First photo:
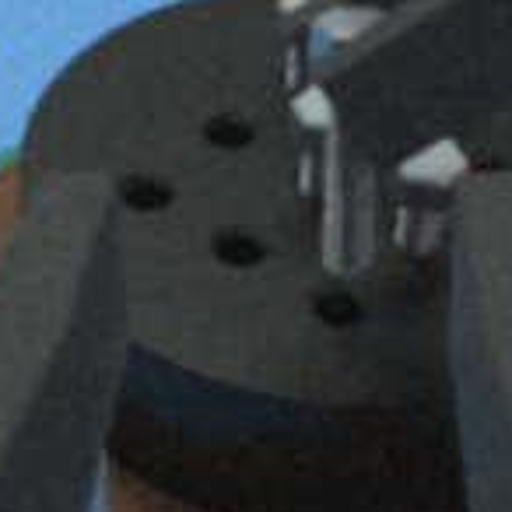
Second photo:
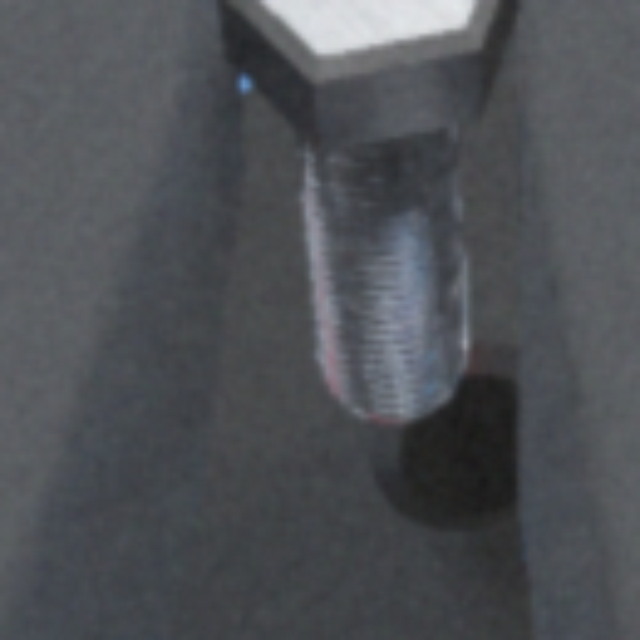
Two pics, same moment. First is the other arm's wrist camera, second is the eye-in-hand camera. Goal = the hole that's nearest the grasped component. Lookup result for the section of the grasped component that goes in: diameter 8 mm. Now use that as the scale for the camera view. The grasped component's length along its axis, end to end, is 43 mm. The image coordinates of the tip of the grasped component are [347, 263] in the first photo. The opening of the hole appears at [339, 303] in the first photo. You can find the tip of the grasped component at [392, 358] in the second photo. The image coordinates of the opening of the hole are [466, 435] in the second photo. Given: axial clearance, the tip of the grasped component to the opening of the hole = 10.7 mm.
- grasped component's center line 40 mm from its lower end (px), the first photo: [355, 40]

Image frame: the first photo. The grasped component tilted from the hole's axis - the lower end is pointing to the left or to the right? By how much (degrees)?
right, 4°

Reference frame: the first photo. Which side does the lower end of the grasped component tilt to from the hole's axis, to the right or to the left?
right
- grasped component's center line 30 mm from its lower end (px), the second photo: [376, 85]

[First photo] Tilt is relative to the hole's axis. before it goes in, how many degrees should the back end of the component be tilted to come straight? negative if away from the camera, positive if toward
+14°
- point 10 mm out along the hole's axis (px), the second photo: [418, 361]

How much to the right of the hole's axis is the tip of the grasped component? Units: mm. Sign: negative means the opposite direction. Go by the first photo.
0.4
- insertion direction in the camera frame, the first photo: [-0.09, 0.76, 0.64]
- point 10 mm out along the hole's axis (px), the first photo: [344, 261]
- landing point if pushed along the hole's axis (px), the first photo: [341, 308]
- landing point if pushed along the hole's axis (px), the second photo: [445, 437]

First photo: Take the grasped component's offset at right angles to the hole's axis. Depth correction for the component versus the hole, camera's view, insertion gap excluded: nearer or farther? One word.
farther

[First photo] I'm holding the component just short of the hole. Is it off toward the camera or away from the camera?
It's off toward the camera.
